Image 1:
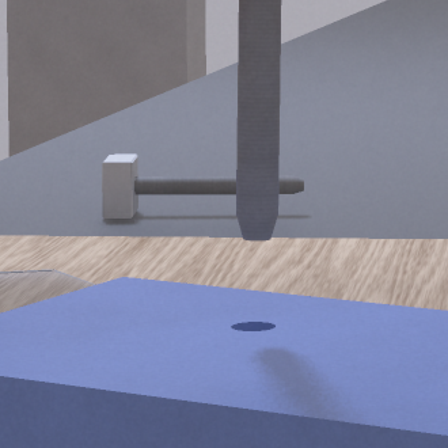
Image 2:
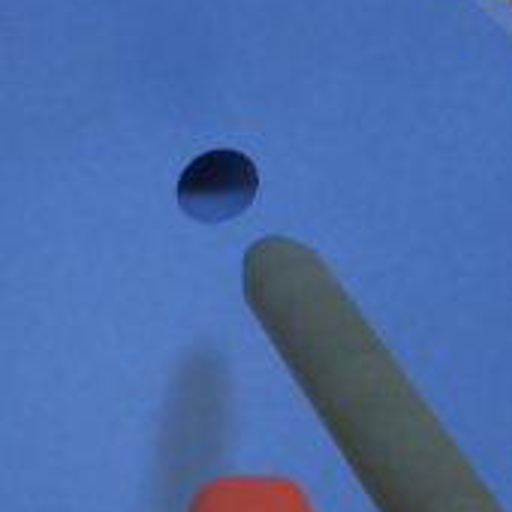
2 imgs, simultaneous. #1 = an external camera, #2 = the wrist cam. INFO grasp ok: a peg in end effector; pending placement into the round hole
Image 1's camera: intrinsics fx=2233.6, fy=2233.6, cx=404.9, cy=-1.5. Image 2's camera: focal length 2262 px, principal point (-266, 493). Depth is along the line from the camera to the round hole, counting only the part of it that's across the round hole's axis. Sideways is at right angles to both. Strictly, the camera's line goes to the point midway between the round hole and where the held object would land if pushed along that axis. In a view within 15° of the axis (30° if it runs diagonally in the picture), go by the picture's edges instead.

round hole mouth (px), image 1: (253, 326)
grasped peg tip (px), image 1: (256, 239)
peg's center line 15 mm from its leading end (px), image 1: (258, 122)
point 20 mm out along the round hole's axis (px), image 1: (252, 171)
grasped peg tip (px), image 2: (269, 259)
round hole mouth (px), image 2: (217, 186)
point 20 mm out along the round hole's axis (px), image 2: (297, 329)
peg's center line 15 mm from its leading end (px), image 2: (343, 369)
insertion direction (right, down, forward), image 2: [-0.07, -0.55, 0.83]
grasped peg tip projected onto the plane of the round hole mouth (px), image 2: (226, 183)
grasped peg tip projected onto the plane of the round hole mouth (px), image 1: (257, 325)

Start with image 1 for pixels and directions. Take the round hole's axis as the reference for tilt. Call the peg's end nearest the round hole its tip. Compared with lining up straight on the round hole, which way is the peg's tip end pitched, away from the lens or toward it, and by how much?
Toward the lens, 2.0°

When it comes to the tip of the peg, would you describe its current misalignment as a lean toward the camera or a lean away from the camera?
Toward

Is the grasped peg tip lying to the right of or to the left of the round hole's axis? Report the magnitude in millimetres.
1 mm right

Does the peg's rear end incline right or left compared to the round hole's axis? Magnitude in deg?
1.2° right
